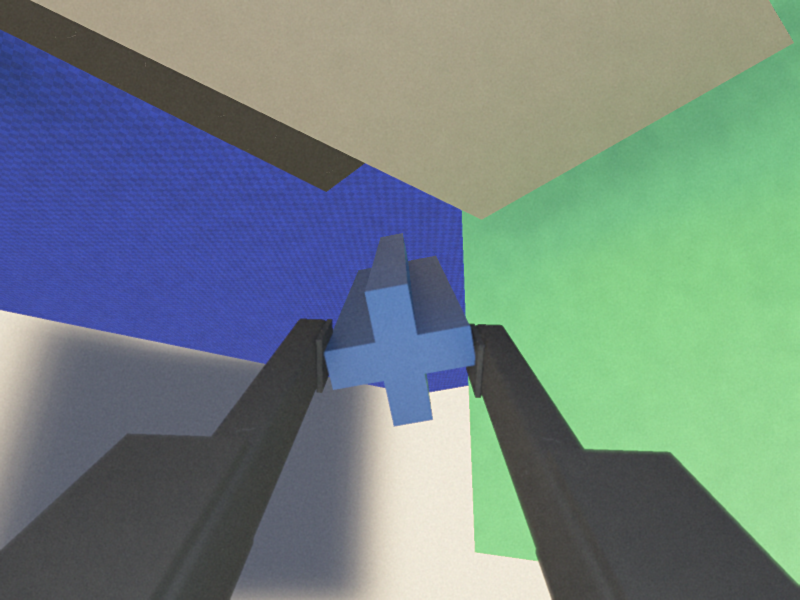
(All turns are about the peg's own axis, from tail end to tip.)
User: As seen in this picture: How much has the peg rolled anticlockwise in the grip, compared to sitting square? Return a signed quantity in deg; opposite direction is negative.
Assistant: 12

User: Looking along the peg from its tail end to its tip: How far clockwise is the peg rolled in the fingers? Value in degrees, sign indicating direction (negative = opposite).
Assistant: -12

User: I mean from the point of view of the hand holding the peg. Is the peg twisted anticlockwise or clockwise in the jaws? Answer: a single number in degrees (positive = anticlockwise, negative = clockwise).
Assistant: 12

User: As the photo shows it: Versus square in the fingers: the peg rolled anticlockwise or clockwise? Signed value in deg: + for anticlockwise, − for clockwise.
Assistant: 12
